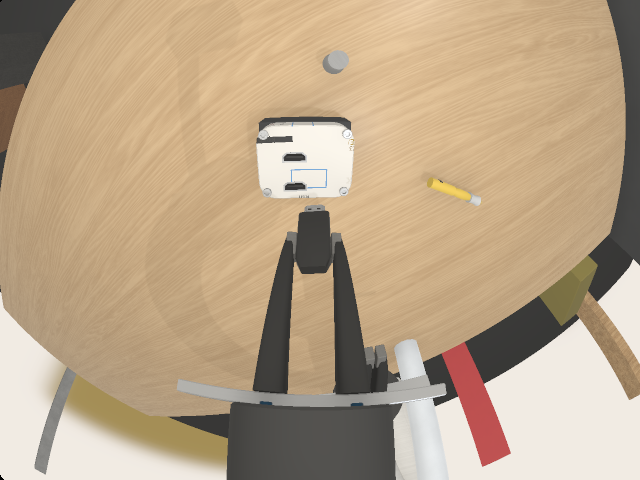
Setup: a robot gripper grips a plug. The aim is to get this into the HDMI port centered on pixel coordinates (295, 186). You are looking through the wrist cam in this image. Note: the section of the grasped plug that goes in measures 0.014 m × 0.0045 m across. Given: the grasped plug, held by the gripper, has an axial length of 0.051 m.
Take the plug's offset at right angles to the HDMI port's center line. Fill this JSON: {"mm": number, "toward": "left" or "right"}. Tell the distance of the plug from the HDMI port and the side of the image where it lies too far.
{"mm": 13.0, "toward": "right"}
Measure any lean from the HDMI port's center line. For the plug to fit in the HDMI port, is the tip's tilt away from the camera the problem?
No
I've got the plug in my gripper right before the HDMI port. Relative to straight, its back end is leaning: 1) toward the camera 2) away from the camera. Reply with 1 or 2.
2
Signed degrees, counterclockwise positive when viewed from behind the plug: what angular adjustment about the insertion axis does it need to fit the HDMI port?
-6.6
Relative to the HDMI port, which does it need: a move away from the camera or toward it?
toward
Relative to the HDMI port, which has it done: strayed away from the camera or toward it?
away
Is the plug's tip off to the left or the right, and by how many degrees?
The right, 4.0°
